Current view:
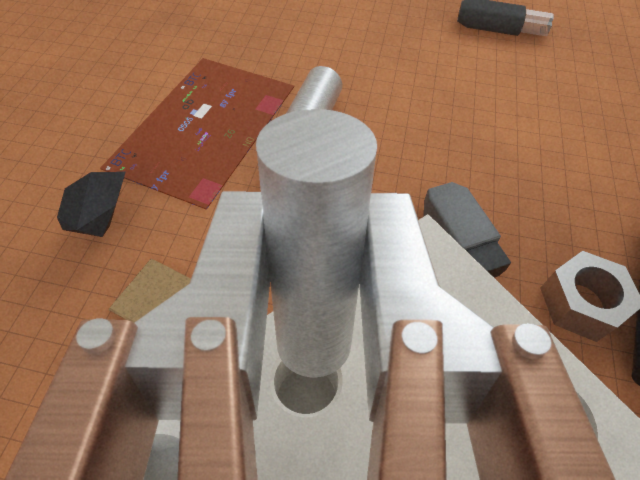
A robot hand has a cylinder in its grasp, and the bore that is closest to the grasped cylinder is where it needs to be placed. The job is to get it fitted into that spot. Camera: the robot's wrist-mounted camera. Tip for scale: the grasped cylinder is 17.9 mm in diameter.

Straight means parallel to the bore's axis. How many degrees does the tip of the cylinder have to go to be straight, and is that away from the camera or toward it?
9°, away from the camera
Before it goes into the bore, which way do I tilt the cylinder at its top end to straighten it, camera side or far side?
Camera side
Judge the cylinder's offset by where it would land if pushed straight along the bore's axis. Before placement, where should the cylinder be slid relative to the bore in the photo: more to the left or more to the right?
It should be slid more to the left.
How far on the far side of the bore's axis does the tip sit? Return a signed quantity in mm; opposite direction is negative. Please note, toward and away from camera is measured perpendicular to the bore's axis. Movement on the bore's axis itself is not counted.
0.9
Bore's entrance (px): x=306, y=379
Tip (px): x=314, y=342
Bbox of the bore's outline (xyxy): [273, 347, 338, 413]
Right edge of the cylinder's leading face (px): x=351, y=342
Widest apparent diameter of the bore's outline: 65 px
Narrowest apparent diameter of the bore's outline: 64 px
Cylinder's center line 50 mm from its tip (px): x=316, y=186
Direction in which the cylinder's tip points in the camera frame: [-0.01, 0.68, 0.74]
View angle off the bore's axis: 17°
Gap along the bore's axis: 26.7 mm
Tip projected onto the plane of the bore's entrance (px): x=313, y=375
